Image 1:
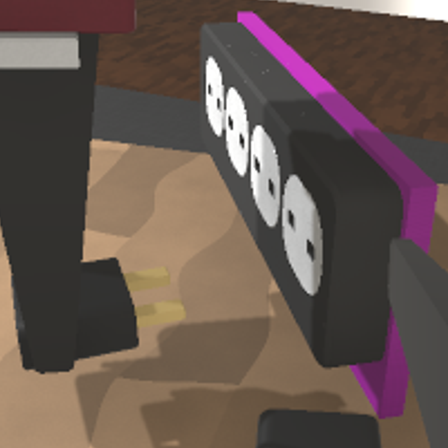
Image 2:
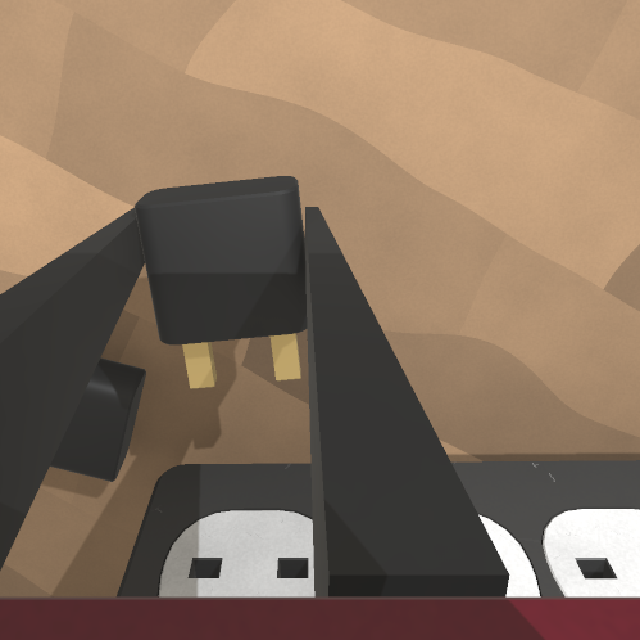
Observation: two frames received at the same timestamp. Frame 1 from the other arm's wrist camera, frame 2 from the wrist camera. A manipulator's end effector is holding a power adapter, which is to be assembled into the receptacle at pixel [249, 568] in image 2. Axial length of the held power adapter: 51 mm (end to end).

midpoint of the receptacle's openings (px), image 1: [300, 234]
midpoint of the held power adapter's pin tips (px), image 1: [175, 291]
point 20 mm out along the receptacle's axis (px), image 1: [242, 239]
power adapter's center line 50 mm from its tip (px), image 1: [19, 320]
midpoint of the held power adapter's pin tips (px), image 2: [246, 380]
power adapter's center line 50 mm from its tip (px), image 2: [218, 193]
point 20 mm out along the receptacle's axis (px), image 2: [243, 504]
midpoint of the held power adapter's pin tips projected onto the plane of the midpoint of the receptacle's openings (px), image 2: [256, 510]
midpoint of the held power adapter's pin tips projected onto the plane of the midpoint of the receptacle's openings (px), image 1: [297, 278]
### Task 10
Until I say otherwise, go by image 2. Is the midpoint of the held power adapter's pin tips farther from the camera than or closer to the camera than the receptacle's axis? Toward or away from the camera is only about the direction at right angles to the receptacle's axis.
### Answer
farther
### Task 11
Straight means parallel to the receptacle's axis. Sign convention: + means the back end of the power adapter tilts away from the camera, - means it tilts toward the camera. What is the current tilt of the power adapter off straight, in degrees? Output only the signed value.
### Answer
+3
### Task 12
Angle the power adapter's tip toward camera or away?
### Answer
away
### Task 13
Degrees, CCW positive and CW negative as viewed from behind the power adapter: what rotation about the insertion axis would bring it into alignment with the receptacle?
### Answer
-2°
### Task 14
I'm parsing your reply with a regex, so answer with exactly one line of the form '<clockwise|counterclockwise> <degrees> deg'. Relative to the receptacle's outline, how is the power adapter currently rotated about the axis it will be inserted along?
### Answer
counterclockwise 2 deg
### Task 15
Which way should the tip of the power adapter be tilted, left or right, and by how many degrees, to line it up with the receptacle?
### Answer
Left, 3 degrees
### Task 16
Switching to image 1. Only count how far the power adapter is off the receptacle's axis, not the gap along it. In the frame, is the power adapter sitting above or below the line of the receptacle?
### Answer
Below
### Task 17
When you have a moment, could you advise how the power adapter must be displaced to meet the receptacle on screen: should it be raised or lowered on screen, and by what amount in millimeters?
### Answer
Raised, 15 mm
